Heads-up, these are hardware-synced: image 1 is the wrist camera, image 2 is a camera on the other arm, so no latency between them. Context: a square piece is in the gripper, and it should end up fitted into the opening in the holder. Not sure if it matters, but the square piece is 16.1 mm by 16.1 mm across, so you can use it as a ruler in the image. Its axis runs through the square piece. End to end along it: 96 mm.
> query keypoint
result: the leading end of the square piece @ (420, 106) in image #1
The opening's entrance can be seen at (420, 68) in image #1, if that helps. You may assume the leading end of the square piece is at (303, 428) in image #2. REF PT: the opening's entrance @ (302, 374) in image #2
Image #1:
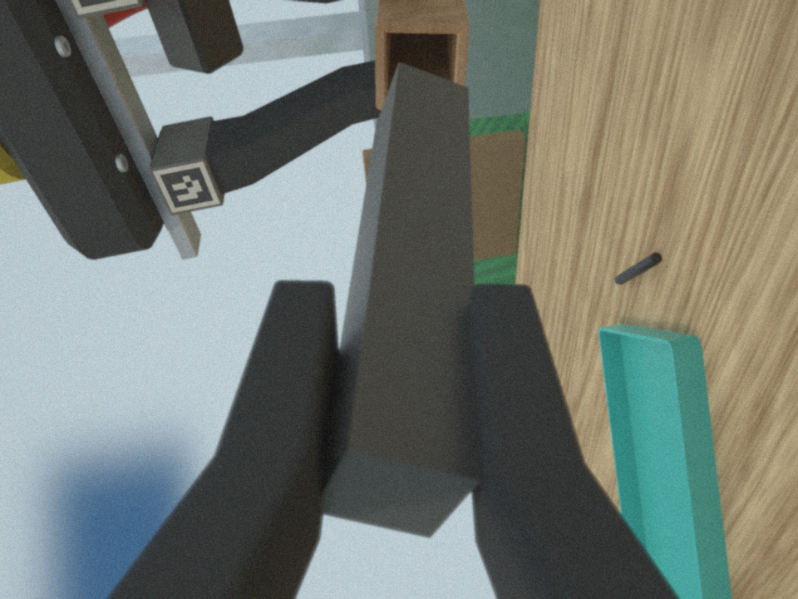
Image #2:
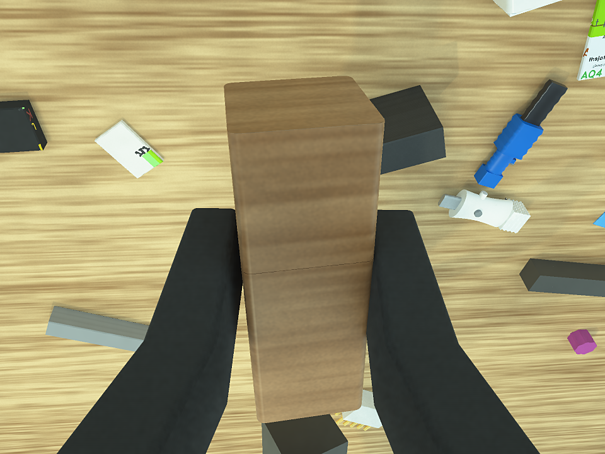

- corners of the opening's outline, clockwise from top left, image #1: (386, 33), (457, 34), (452, 101), (386, 100)
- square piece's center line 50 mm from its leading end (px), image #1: (410, 251)
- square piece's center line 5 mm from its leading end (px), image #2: (303, 441)
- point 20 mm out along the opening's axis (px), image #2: (303, 427)
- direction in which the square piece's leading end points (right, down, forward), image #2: [0.02, -0.86, -0.51]
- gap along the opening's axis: 20.3 mm
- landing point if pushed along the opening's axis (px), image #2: (302, 374)
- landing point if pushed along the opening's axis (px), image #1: (420, 68)
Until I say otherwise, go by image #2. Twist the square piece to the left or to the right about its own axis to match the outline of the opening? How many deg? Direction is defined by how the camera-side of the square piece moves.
left, 19°
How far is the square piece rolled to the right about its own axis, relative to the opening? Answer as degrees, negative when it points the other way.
+19
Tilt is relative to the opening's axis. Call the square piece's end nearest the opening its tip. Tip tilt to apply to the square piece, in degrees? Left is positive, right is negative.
+2°
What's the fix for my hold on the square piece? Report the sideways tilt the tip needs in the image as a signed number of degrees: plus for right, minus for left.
-2°
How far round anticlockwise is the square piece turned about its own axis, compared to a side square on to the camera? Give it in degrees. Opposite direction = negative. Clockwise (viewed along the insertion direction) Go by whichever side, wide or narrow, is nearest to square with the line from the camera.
-29
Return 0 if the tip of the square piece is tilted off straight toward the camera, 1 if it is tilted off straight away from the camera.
1
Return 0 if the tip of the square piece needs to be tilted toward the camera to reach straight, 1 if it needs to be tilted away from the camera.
0
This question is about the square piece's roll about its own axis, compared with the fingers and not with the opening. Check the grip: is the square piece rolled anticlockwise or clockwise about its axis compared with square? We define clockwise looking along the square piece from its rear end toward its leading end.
clockwise
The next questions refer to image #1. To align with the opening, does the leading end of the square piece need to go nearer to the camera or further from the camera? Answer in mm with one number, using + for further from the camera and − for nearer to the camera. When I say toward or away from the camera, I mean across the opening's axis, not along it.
0.0
